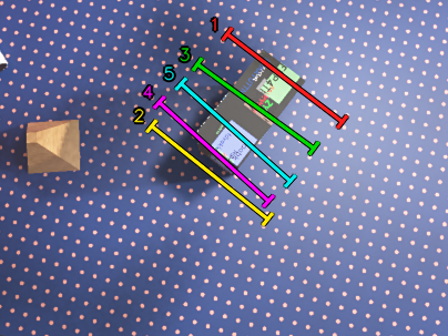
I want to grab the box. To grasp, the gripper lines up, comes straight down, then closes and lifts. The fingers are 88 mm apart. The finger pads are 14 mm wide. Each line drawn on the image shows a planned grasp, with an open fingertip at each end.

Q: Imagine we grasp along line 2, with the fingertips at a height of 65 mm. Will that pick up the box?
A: No
